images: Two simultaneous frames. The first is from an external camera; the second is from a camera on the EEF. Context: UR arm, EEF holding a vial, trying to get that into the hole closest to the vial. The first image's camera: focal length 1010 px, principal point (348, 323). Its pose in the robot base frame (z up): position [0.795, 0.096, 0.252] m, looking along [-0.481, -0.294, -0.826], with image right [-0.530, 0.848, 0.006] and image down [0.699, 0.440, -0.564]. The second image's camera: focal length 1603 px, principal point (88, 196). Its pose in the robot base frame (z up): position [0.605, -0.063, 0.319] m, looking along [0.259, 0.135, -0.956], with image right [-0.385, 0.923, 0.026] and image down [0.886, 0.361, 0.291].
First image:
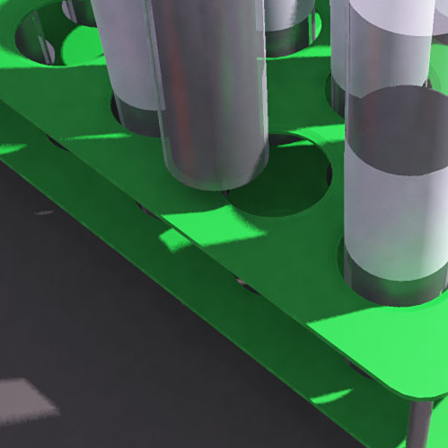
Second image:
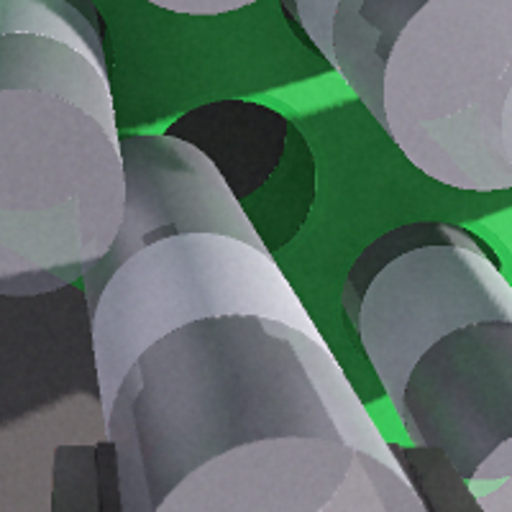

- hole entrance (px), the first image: (274, 170)
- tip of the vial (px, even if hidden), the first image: (217, 157)
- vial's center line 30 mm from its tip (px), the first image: (207, 52)
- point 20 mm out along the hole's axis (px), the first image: (269, 109)
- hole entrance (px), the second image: (230, 185)
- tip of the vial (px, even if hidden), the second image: (151, 209)
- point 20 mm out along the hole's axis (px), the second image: (245, 223)
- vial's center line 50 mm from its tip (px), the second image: (183, 296)
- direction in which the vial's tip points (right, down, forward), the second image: [-0.04, -0.22, 0.98]
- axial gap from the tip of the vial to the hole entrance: 4.7 mm
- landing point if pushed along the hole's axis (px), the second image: (149, 200)
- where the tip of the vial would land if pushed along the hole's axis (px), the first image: (219, 171)
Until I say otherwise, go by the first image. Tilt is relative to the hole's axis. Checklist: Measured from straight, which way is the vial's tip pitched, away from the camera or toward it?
The tip is pitched 4° toward the camera.
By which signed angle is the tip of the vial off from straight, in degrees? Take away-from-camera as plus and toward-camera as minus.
-4°
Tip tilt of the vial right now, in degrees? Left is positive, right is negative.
+2°
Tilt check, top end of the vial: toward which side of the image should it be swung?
Left
